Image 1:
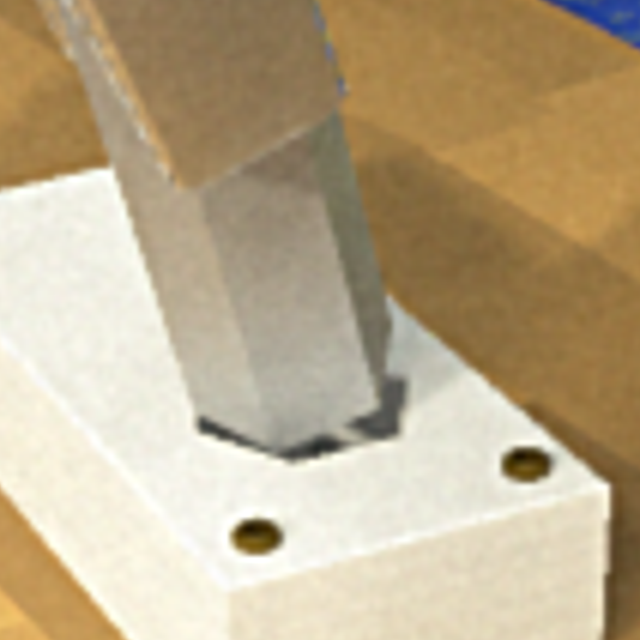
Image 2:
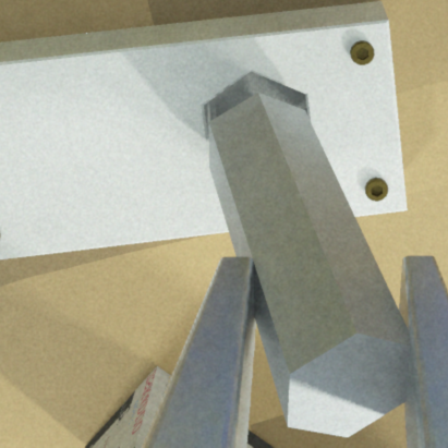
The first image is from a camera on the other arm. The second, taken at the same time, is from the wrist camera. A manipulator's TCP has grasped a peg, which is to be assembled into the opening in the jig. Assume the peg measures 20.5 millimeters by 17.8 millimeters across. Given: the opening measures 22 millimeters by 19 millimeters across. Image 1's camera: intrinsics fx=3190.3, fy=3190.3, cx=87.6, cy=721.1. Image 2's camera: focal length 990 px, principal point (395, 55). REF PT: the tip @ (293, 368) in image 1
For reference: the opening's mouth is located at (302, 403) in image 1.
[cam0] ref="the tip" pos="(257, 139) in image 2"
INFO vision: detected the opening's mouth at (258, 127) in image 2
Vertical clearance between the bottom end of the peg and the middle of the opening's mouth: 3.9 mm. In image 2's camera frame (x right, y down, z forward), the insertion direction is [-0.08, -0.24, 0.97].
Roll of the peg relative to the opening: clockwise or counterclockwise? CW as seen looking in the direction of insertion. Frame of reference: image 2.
Clockwise
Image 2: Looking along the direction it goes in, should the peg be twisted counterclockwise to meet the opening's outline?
Yes.
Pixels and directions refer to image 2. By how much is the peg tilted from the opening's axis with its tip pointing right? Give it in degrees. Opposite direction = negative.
-17.5
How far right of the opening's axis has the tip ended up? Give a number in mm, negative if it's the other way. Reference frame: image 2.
0
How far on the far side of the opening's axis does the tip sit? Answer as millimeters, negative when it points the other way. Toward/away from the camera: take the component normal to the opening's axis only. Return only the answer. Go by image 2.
1
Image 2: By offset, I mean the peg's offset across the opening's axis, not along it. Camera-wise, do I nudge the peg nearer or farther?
nearer
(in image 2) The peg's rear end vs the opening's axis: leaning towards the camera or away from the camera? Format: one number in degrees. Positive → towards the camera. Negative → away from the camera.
-14.6
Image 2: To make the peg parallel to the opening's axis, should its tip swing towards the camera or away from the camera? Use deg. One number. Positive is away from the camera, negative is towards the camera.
14.6
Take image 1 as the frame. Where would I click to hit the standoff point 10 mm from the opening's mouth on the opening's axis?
(301, 308)
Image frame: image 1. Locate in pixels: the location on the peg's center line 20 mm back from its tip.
(250, 221)
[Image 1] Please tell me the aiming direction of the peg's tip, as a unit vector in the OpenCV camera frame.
[0.24, 0.57, 0.79]
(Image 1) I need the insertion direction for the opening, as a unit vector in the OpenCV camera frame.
[0.05, 0.83, 0.56]
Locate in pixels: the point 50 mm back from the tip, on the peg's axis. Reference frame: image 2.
(333, 337)
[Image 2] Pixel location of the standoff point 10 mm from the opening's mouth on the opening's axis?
(255, 145)
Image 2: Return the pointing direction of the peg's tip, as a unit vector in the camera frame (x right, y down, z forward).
[-0.33, -0.50, 0.80]
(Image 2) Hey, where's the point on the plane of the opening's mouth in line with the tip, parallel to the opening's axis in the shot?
(258, 132)
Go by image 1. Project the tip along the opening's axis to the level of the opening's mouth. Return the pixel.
(293, 405)
